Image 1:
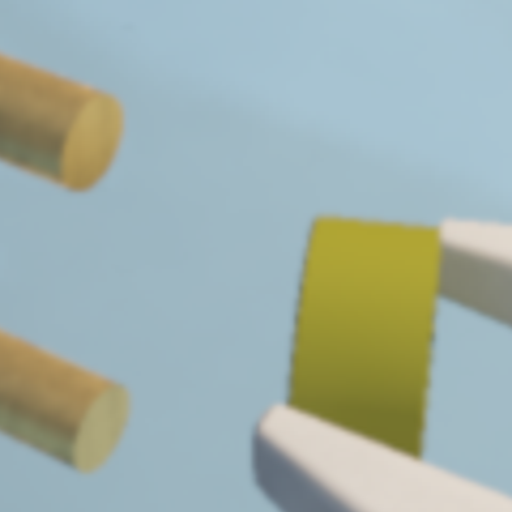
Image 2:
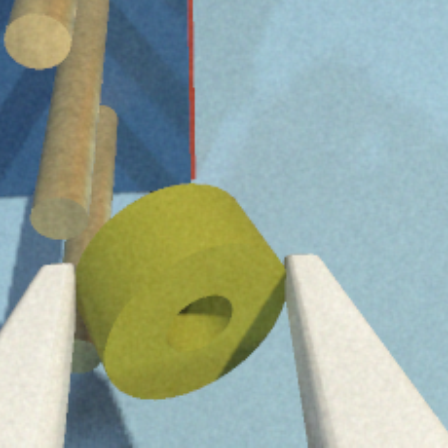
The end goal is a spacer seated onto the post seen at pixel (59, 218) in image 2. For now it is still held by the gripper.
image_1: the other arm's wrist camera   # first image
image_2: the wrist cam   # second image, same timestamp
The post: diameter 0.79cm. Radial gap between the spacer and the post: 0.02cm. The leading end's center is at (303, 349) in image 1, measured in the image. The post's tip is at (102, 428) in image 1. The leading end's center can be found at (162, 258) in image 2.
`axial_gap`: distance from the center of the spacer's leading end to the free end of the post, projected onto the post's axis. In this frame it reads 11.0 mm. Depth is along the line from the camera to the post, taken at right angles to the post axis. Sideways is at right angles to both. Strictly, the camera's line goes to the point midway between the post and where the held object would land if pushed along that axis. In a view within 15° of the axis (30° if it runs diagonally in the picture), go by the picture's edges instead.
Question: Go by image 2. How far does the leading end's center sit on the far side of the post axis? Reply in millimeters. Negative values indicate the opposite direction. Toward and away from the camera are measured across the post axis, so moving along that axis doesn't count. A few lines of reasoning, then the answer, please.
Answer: Image 2: leading end at (162, 258), post at (59, 218)
Image 1: leading end at (303, 349), post at (102, 428)
Let g be the gap along the axis, d the offset away from image 2's camera, and s the offset to the right in image 2
s ≈ 13.6 mm
In image 2 it looks 3.5 mm out along the axis: 0.71 g + 0.7 d - 0.05 s = 3.5
In image 1 it looks -13.1 mm across the axis (down is positive): 0.73 d - 0.69 s = -13.1
Solving: g = 10.9 mm, d = -5.1 mm
Answer: -5.1
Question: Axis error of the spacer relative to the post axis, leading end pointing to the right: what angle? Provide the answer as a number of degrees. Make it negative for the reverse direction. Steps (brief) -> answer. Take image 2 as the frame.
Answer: Leading end at (162, 258)
10 mm back along its center line: (196, 318)
If it were straight, that would be at (162, 325)
The difference has a component of 34.3 px to the right
At about 8.69 px/mm, that's 34.3 / 8.69 = 3.9 mm
Its rear end leans asin(3.9 / 10) = 23° that way, so its leading end points to the left
Answer: -23
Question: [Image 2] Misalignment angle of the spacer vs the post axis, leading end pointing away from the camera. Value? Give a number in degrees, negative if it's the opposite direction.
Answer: 3
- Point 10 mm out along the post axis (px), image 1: (202, 476)
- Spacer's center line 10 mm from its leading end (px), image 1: (419, 362)
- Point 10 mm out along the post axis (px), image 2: (51, 276)
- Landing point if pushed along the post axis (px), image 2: (161, 195)
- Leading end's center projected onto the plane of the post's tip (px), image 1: (196, 304)
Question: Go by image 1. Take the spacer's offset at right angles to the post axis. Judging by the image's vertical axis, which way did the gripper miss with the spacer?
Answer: Up
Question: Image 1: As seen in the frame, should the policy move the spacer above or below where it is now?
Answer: Below
